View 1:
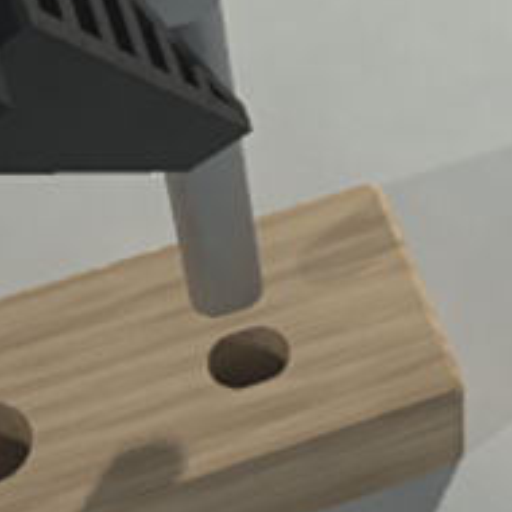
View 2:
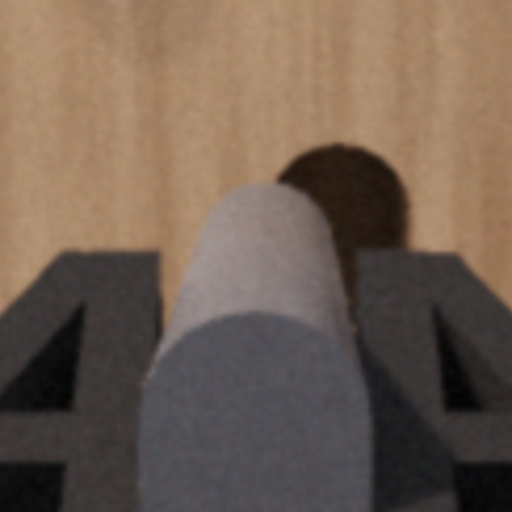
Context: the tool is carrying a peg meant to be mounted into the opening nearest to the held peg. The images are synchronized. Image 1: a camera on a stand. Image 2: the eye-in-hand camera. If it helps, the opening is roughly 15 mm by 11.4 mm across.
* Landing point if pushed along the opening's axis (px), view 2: [265, 255]
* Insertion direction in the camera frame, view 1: [-0.02, 0.59, 0.80]
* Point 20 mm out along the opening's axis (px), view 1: [239, 300]
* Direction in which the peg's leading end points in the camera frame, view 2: [-0.03, -0.22, 0.98]
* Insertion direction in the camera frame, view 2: [-0.03, -0.22, 0.97]
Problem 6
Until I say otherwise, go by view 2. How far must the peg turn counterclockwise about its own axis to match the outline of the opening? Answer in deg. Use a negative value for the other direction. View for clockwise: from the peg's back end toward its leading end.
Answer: 1
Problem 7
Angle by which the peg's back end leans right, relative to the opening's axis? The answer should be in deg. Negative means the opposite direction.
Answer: 0
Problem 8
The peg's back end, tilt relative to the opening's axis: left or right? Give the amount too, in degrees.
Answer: 0°
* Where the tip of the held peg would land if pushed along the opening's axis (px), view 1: [233, 333]
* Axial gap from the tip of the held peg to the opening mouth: 14.8 mm
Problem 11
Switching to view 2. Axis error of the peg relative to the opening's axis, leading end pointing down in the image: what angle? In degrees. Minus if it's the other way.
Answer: 0
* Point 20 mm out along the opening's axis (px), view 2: [347, 266]
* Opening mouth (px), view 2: [338, 241]
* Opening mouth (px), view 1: [248, 357]
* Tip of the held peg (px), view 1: [226, 290]
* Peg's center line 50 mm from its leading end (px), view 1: [197, 124]
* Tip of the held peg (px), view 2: [265, 274]
